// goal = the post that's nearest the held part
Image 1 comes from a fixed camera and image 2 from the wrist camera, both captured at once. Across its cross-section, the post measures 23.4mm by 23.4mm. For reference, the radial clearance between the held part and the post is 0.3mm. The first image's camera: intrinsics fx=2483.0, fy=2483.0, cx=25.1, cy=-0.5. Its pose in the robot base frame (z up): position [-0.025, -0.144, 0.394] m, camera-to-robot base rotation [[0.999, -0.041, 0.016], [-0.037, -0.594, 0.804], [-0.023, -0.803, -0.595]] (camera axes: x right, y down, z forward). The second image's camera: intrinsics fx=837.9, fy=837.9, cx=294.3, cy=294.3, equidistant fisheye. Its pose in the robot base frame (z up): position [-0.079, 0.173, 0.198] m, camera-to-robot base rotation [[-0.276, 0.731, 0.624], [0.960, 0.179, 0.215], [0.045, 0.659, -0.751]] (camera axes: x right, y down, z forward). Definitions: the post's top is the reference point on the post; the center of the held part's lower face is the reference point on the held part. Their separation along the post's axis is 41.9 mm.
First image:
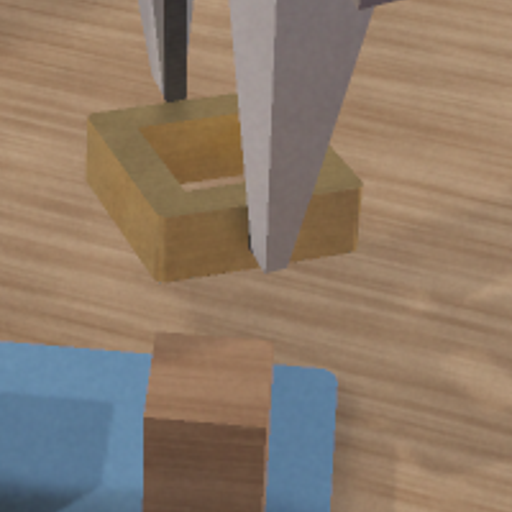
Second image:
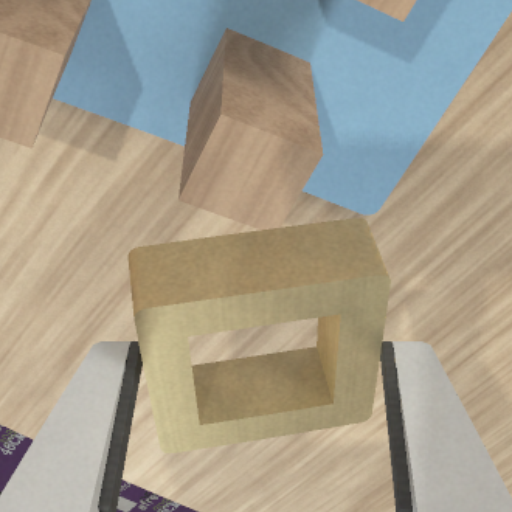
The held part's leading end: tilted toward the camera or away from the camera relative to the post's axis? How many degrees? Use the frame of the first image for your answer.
11° toward

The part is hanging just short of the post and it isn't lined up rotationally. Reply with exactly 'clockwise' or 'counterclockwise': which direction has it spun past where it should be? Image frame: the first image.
counterclockwise

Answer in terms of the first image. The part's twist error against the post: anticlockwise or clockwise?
The twist error is anticlockwise.

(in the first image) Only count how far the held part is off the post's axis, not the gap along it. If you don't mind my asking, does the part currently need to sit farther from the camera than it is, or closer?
closer

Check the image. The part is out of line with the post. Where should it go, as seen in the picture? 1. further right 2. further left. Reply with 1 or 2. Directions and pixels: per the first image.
2

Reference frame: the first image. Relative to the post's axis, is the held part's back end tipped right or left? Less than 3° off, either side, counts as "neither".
neither

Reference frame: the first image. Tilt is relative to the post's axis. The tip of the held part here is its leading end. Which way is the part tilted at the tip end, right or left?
Left
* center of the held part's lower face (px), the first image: [218, 213]
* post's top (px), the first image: [209, 378]
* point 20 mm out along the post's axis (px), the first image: [212, 302]
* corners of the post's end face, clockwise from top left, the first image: [155, 331], [274, 341], [266, 427], [143, 416]
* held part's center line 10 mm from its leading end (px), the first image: [221, 166]
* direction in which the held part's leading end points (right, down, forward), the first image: [-0.02, 0.90, 0.44]
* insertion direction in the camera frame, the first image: [0.02, 0.80, 0.59]
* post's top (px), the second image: [249, 177]
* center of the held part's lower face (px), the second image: [252, 313]
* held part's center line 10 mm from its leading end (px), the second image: [262, 356]
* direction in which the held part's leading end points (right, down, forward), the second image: [-0.20, -0.72, 0.67]
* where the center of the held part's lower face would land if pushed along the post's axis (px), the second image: [251, 180]
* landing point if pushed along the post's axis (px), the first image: [213, 376]

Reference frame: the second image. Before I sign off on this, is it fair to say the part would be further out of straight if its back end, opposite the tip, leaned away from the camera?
Yes

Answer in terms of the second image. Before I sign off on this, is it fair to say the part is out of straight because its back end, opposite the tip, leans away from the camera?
Yes
